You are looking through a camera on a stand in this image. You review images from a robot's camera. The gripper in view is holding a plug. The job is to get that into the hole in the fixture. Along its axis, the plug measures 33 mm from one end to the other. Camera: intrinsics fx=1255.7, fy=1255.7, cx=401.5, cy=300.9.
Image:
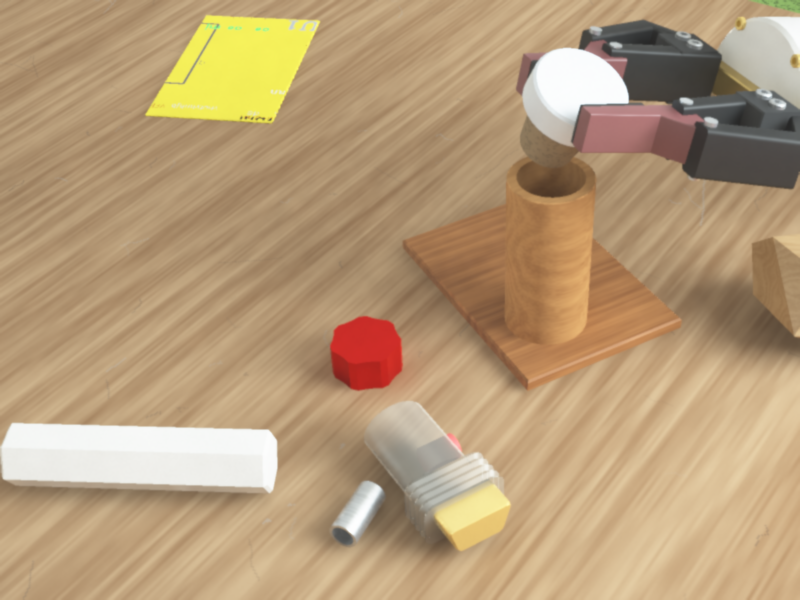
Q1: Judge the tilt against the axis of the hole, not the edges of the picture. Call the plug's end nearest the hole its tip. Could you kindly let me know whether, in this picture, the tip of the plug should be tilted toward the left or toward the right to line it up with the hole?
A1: The tip should be tilted toward the right.

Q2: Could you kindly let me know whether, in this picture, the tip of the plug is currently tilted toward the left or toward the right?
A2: The tip is tilted toward the left.

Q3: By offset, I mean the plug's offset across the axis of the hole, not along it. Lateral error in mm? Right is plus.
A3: -2.1 mm

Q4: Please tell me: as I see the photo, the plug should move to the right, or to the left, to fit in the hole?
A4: To the right

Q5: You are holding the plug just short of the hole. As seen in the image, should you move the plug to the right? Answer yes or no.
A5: Yes

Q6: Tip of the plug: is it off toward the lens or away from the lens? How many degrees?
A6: Away from the lens, 17°

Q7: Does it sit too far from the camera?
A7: Yes.

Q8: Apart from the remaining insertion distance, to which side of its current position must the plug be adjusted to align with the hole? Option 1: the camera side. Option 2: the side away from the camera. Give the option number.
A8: 1

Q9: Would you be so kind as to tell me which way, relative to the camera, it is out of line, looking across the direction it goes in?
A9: Away from the camera
